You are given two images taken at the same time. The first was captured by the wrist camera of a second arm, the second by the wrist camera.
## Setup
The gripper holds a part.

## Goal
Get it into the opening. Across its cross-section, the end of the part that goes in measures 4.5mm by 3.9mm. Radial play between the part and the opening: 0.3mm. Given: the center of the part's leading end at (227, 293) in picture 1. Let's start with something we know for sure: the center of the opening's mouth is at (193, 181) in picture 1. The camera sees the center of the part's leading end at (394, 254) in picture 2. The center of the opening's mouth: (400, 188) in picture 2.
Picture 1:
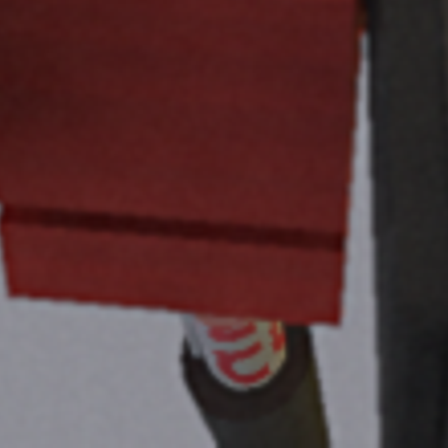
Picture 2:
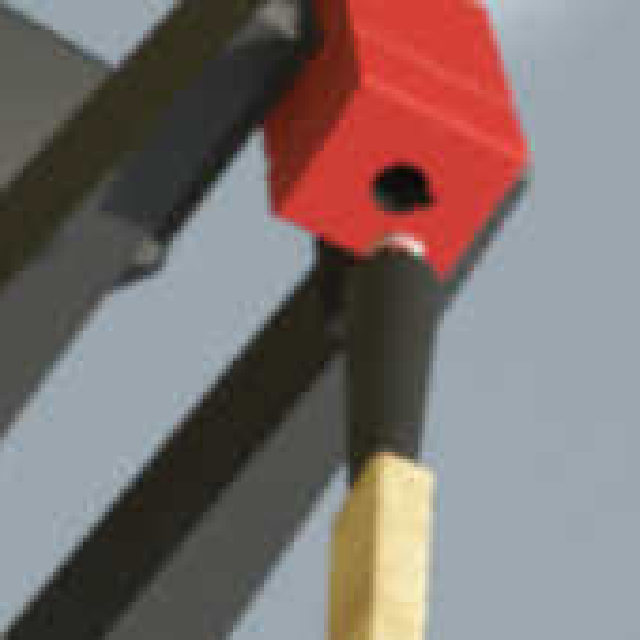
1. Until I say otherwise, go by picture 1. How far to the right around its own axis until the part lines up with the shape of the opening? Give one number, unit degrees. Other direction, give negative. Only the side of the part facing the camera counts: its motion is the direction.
4

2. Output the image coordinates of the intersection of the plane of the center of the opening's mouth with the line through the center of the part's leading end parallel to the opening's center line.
(224, 189)

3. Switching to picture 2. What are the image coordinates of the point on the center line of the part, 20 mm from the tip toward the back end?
(385, 421)

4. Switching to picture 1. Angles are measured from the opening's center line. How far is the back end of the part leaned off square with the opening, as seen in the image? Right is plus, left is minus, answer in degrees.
9°

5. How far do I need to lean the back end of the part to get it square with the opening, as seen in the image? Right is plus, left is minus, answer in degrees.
-9°

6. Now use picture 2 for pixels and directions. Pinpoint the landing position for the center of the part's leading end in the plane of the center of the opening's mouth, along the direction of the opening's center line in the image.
(381, 183)

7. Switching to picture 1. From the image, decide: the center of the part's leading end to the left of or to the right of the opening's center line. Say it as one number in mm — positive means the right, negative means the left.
1.3

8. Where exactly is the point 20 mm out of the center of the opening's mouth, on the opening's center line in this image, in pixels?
(204, 403)

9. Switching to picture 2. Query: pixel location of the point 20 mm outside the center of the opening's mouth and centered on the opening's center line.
(434, 360)

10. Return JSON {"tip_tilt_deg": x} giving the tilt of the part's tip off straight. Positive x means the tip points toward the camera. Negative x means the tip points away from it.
{"tip_tilt_deg": -6}

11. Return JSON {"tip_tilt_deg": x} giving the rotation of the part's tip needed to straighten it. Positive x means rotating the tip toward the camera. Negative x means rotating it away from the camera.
{"tip_tilt_deg": 6}
